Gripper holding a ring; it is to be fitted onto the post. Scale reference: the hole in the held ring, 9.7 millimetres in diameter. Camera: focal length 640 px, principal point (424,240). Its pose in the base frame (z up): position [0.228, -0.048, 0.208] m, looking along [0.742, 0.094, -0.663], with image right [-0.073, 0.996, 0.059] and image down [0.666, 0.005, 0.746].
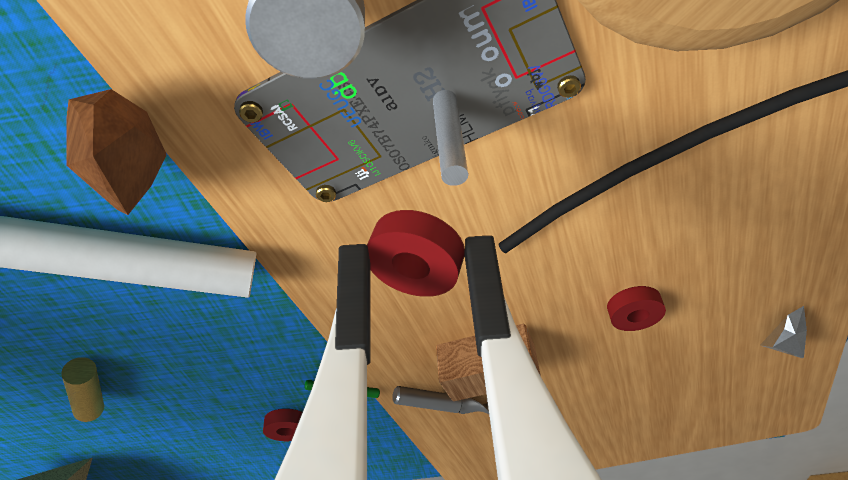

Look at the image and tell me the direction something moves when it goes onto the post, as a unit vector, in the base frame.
[0.00, 0.00, -1.00]

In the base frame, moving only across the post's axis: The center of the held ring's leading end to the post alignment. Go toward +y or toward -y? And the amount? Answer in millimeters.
+y, 10.5 mm

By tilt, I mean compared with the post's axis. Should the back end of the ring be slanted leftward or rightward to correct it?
It should be slanted rightward.

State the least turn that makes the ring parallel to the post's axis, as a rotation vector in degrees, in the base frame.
[-19, -2, 0]

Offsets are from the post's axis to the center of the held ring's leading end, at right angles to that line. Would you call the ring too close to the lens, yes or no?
No

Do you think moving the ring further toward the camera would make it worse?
No

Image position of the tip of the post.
(454,175)

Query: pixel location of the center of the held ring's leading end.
(419,243)

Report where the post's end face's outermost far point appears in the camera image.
(455,185)

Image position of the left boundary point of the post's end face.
(441,177)

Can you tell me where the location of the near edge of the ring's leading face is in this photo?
(415,209)

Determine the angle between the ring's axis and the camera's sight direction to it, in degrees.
51 deg

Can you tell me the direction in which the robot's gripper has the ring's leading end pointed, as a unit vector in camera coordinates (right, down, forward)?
[0.27, -0.72, 0.64]

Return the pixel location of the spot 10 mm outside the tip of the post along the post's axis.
(458,202)

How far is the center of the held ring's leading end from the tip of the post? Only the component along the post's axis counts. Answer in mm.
20.9 mm

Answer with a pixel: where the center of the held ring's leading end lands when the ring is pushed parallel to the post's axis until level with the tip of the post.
(415,185)

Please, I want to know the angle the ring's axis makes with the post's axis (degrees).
19 deg
